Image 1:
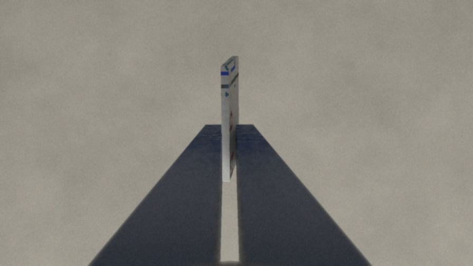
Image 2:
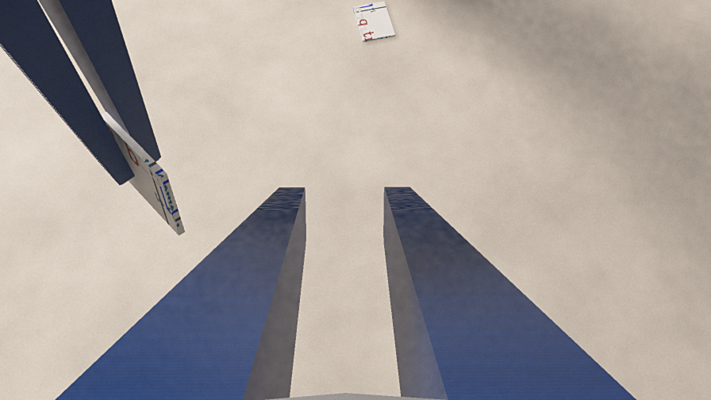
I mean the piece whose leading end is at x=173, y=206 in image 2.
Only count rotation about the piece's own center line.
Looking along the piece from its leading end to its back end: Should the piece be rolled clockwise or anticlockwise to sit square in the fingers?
anticlockwise

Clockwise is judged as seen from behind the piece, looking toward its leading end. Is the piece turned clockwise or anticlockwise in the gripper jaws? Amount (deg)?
7° anticlockwise

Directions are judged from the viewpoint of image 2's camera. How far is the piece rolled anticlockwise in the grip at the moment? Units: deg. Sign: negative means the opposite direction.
-7

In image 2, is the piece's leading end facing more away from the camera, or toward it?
toward
